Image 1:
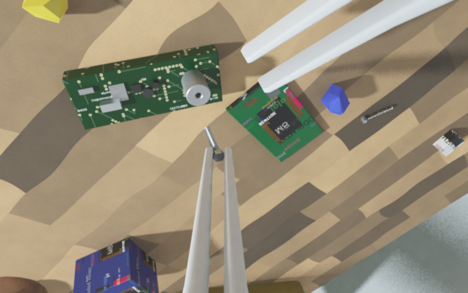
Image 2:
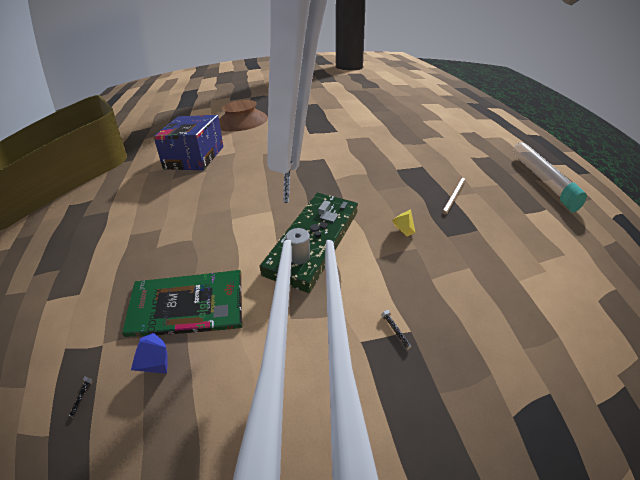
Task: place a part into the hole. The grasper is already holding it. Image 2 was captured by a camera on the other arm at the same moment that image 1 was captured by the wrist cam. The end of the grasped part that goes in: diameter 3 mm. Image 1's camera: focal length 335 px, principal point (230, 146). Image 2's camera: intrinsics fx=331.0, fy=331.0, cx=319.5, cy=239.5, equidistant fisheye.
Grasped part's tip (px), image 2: (286, 201)
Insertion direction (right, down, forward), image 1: [-0.26, -0.64, 0.73]
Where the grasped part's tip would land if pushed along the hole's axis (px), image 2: (288, 231)
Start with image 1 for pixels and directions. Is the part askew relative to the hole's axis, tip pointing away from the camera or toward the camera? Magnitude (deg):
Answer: 7° away
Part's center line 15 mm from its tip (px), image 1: (214, 146)
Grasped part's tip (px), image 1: (207, 128)
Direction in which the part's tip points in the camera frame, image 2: [-0.09, 0.69, 0.72]
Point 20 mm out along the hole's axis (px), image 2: (295, 205)
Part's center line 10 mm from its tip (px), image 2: (286, 185)
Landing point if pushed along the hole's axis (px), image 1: (198, 105)
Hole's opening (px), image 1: (198, 95)
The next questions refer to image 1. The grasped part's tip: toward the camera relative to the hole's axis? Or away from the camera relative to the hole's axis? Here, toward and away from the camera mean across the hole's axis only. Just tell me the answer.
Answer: Away
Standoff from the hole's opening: 20.0 mm
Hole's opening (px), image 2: (297, 235)
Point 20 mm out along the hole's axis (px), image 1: (207, 118)
